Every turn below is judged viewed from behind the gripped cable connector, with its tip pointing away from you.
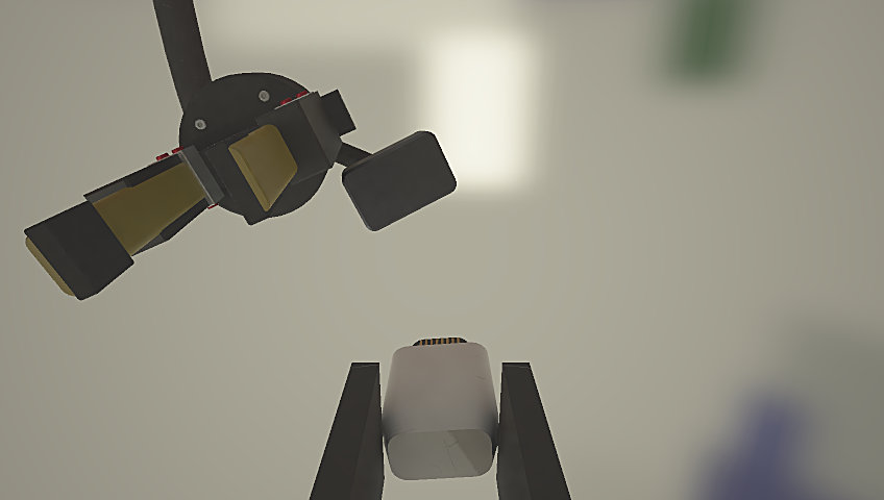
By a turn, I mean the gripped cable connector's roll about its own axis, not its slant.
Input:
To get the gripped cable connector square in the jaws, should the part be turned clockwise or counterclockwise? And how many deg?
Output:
Clockwise, 4°
